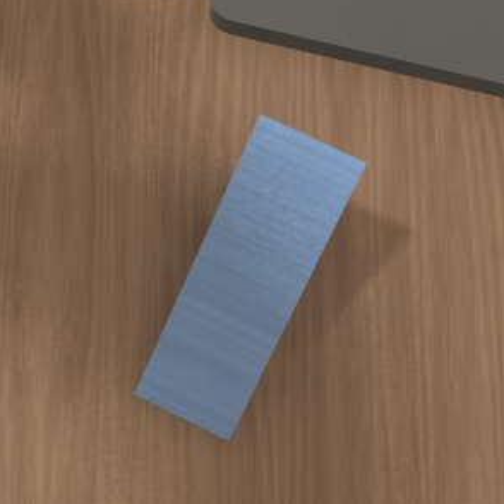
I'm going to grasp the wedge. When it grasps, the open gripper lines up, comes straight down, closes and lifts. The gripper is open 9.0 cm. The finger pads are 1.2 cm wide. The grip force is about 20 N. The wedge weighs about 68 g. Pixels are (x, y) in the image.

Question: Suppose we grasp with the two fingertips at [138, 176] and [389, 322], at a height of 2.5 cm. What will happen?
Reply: It's held firmly, and lifts cleanly.
